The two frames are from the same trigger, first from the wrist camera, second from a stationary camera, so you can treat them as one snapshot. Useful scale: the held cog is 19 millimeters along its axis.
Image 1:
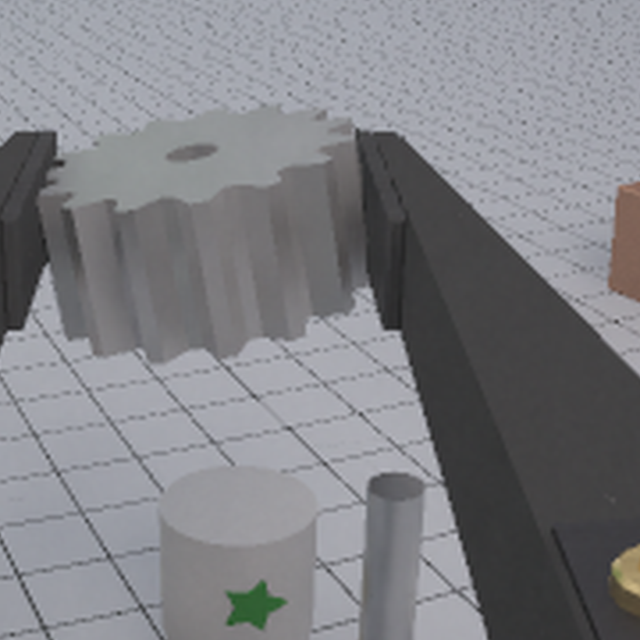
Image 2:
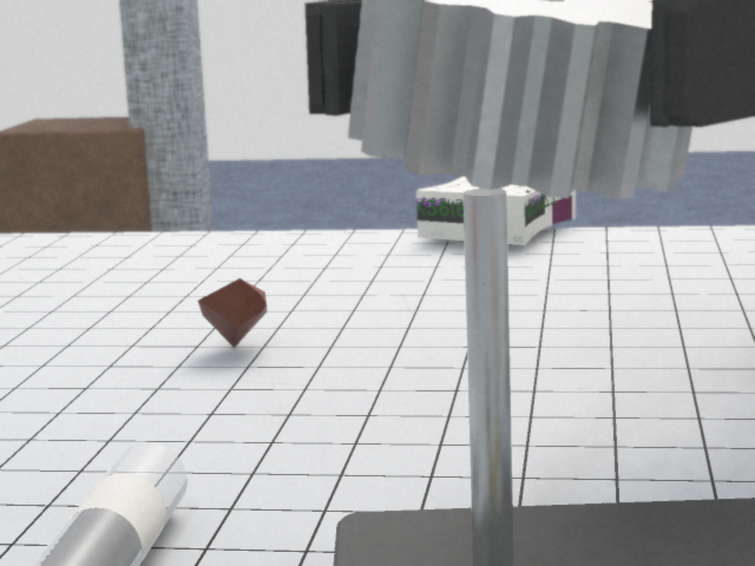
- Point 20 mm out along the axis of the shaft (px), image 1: (405, 320)

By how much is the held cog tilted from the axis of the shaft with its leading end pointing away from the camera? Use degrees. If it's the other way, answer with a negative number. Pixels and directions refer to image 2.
4

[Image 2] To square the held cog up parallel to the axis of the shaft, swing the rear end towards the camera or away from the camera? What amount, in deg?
Away, 4°
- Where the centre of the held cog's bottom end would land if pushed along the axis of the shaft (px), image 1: (217, 372)
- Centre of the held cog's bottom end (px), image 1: (217, 292)
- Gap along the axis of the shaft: 11.3 mm

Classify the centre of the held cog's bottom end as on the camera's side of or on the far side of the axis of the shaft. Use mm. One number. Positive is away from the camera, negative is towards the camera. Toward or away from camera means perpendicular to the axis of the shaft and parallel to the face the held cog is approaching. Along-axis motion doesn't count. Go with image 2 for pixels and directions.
-36.0

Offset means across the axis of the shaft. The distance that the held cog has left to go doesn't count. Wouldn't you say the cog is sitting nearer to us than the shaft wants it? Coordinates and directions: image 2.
Yes
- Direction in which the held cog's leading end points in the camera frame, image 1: [0.17, 0.96, 0.23]
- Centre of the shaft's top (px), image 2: (484, 191)
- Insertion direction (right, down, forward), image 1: [0.00, 0.97, 0.23]
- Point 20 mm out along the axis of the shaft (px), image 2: (481, 56)
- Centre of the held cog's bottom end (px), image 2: (514, 152)
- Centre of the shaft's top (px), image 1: (396, 486)

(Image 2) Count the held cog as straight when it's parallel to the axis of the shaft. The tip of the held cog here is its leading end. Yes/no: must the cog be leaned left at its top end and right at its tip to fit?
yes
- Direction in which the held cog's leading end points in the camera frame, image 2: [-0.11, 0.94, 0.31]
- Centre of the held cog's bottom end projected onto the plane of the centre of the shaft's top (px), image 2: (516, 242)
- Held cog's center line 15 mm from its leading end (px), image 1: (197, 182)

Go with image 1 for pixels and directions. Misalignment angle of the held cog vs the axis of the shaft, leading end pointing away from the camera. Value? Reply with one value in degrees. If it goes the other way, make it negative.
1
